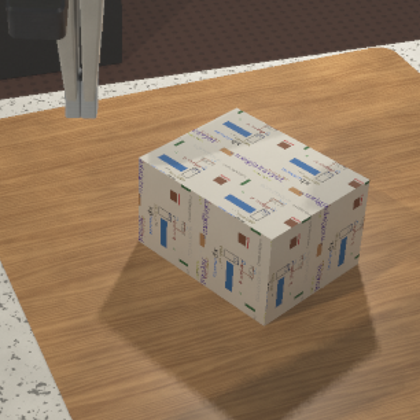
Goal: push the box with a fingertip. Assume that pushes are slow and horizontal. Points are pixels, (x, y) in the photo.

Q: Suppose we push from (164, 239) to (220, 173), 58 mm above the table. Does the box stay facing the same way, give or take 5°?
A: No.
